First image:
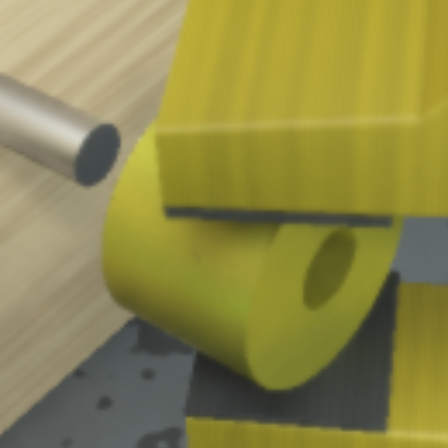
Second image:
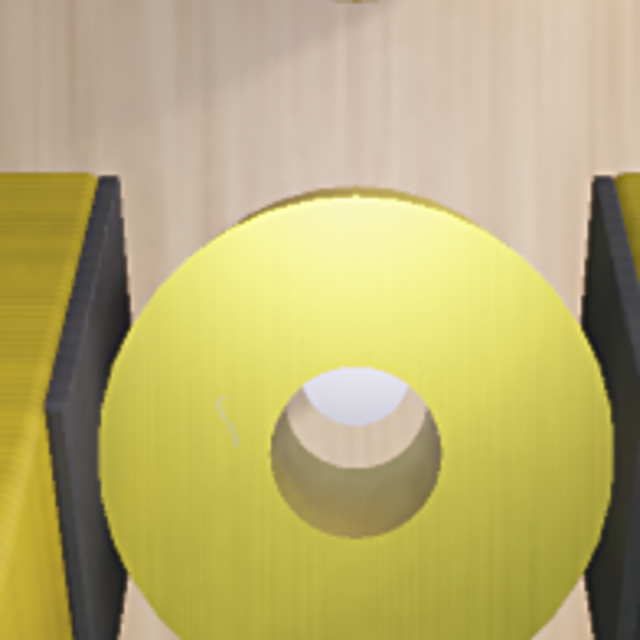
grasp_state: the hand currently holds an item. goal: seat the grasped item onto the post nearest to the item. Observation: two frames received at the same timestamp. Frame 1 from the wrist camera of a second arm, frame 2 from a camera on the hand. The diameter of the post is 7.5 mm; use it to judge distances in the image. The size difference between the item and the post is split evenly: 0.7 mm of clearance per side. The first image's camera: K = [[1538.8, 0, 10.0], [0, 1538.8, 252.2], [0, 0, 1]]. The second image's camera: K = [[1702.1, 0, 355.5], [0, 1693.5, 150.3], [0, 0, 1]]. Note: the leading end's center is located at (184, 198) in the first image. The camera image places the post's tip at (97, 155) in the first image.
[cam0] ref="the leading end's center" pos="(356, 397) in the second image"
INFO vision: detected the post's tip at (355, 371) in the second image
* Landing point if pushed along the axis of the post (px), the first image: (96, 155)
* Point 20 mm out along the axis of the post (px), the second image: (354, 420)
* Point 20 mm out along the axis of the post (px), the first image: (243, 226)
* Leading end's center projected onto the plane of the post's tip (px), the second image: (356, 369)
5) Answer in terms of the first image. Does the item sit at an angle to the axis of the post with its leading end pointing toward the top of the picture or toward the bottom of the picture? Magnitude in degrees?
Down, 0.1°
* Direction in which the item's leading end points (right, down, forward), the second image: [0.00, -0.01, 1.00]
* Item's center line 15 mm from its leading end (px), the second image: (356, 441)
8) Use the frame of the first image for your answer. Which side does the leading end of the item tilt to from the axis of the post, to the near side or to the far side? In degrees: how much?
Far side, 0.1°
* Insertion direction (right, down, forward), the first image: [-0.71, -0.40, 0.58]
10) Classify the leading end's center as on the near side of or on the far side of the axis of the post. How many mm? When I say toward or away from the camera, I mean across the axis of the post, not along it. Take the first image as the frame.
Near side, 0.1 mm
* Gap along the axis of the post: 12.3 mm
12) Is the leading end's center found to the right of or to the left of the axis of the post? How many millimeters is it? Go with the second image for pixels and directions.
Right, 0.1 mm
